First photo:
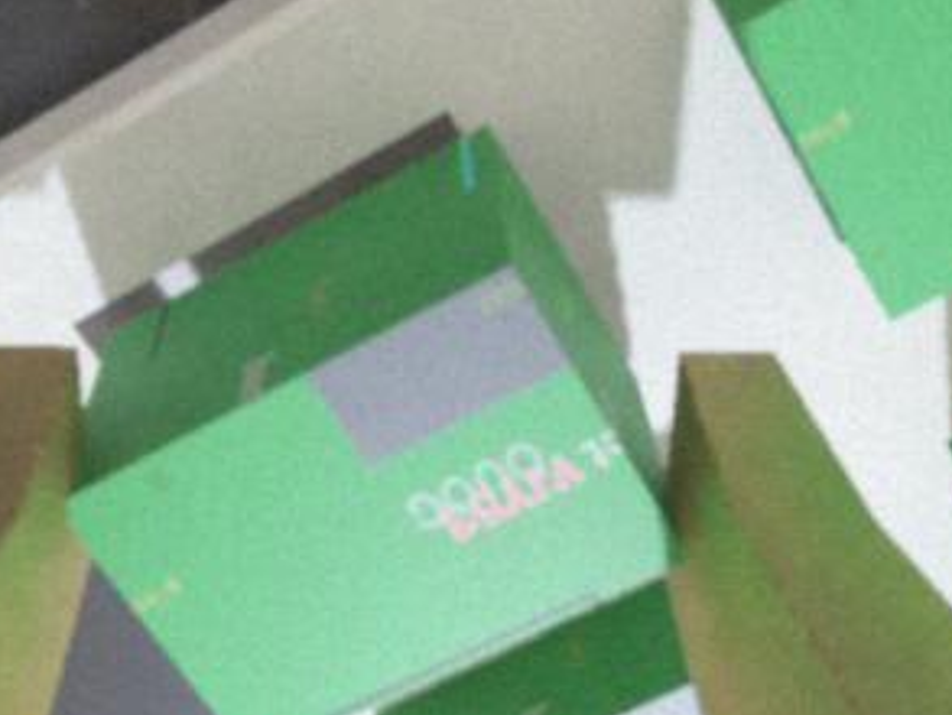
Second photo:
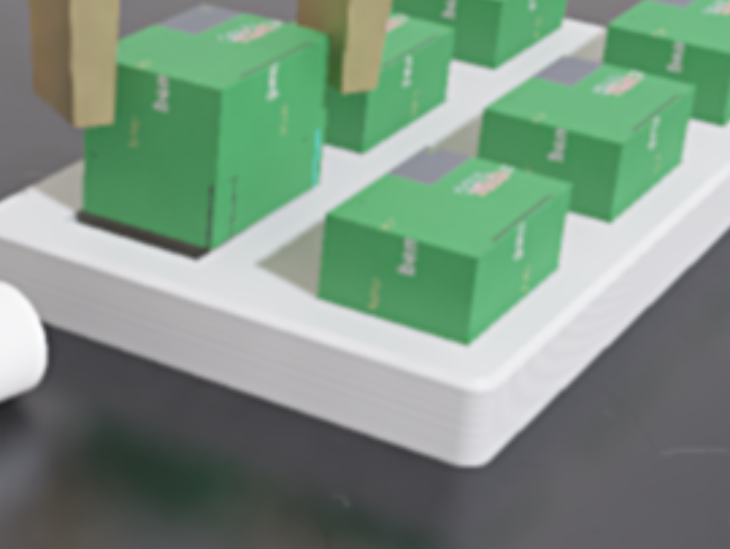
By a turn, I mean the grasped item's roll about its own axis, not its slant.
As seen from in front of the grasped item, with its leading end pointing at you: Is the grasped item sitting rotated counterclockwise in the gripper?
No
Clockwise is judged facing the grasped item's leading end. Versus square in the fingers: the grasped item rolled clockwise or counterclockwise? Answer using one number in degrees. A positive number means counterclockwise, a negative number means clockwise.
-31
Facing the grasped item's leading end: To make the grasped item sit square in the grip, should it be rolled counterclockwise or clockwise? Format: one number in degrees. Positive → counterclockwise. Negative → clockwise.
31
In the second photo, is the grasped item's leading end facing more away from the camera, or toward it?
Away
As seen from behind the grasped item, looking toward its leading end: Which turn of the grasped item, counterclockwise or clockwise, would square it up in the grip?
Clockwise
